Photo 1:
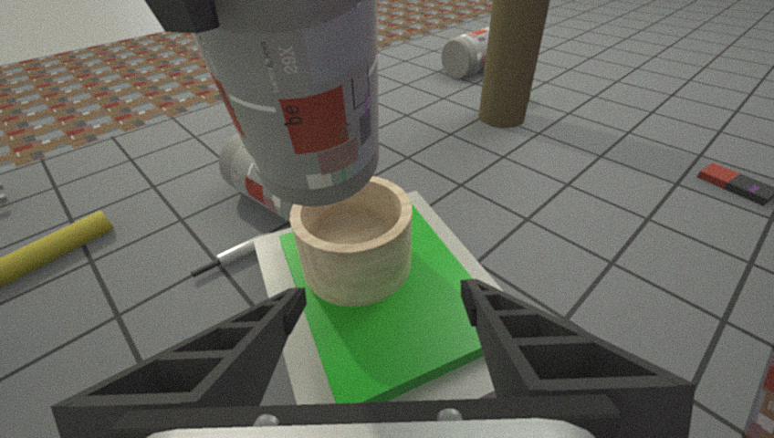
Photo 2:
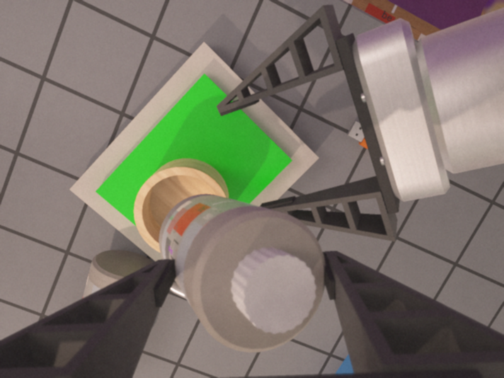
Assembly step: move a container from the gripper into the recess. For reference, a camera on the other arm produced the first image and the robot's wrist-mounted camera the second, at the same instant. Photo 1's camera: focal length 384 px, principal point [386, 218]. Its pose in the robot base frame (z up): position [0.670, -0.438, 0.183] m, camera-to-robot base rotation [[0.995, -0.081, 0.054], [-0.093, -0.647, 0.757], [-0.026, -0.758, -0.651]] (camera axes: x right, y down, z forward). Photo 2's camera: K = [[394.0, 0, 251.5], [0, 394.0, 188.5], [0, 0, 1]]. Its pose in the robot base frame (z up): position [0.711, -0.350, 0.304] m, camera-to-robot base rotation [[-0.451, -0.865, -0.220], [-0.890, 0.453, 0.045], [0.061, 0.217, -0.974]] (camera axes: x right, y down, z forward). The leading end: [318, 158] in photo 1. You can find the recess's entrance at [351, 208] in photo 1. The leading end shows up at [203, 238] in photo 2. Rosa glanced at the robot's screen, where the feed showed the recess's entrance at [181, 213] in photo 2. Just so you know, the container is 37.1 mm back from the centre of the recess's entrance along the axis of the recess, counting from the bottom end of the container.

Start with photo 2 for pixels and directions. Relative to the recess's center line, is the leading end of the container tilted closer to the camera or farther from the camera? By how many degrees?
farther, 14°
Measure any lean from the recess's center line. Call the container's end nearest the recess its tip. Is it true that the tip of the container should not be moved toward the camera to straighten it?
No
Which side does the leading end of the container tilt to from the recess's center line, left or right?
left
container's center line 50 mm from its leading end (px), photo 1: [292, 44]
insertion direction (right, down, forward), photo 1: [0.03, 0.76, 0.65]
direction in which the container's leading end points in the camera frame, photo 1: [-0.01, 0.50, 0.86]
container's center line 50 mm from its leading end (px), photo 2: [232, 258]
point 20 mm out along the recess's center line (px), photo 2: [177, 223]
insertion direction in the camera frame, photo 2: [-0.06, -0.22, 0.97]
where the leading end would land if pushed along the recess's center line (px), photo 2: [207, 218]
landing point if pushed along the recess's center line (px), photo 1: [330, 227]
